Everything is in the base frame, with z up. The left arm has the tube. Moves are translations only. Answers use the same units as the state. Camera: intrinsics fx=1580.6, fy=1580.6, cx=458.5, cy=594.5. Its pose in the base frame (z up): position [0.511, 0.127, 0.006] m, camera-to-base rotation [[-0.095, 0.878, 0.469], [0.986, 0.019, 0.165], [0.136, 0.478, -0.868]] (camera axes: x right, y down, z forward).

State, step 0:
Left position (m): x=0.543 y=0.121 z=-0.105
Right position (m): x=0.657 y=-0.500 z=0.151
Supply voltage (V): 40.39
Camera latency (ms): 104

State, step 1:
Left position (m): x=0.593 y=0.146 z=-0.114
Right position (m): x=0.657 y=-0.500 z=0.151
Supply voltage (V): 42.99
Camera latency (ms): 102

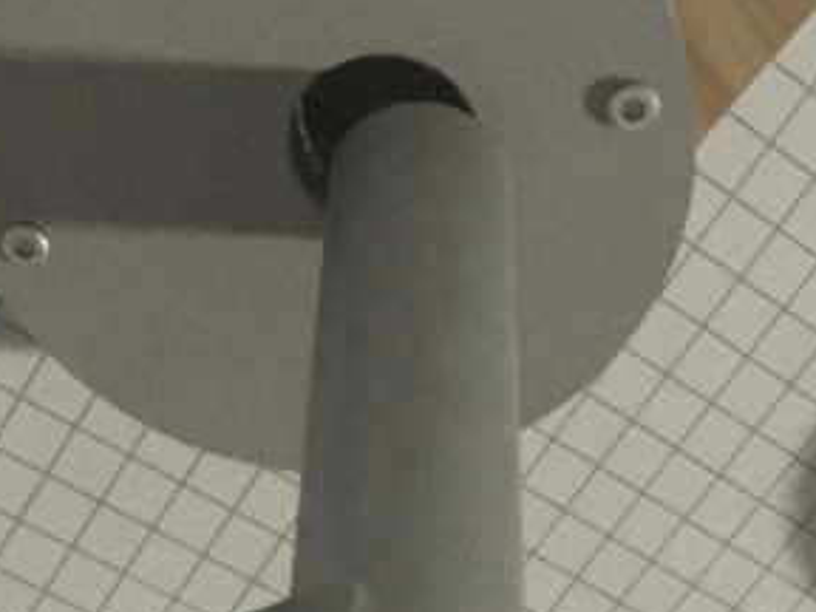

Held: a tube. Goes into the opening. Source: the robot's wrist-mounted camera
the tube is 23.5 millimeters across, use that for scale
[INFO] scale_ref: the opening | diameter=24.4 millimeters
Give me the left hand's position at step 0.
x=0.543 y=0.121 z=-0.105
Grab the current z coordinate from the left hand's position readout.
-0.114
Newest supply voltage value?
42.99 V
